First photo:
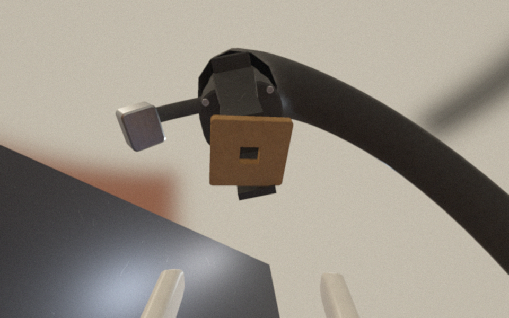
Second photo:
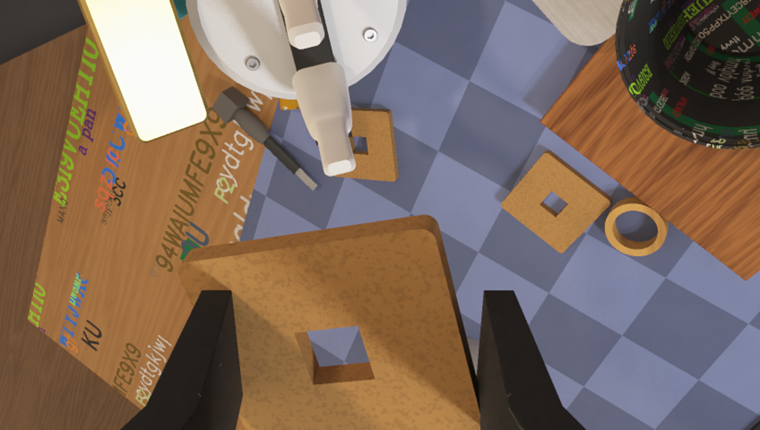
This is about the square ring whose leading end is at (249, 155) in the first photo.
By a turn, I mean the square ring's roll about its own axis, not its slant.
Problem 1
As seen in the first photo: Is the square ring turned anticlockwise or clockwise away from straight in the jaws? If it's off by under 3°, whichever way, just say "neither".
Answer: Clockwise

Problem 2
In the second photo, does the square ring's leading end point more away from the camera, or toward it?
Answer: Away

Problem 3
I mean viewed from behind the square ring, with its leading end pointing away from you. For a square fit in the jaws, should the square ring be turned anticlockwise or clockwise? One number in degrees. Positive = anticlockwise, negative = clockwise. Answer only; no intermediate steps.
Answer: -15

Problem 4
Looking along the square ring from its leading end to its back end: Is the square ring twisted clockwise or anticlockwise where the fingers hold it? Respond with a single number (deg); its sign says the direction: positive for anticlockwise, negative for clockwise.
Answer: -15

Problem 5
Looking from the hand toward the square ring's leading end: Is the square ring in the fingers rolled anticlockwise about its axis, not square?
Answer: Yes
